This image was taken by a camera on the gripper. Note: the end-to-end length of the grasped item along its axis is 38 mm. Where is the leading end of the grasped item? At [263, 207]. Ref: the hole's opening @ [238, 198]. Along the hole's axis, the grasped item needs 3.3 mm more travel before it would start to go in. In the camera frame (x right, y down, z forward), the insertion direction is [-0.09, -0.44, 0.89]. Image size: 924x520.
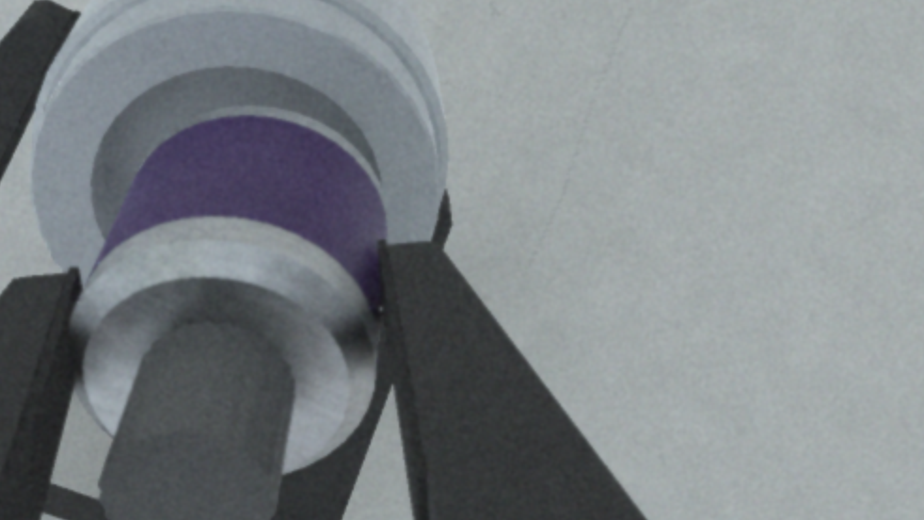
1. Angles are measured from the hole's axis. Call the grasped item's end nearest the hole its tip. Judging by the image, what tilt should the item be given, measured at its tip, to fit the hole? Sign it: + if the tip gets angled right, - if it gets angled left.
-4.0°

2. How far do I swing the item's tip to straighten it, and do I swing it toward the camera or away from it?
2.9°, away from the camera

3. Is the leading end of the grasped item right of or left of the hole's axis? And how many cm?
0.3 cm right

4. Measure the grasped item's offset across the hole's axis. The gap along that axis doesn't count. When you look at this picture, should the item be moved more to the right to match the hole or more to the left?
left

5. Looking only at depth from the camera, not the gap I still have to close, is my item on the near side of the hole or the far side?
It's on the near side.

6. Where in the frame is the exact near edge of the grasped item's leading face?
[277, 116]

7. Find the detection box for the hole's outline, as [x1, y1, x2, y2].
[90, 67, 381, 315]

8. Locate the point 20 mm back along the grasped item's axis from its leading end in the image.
[230, 334]

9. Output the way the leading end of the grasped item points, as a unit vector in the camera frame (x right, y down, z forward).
[-0.01, -0.48, 0.88]

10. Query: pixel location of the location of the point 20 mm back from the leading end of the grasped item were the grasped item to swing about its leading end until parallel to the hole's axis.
[248, 327]

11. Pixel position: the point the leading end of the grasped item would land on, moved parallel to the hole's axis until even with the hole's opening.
[265, 191]

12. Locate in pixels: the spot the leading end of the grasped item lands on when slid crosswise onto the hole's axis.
[235, 214]

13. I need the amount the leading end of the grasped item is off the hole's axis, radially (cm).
0.3
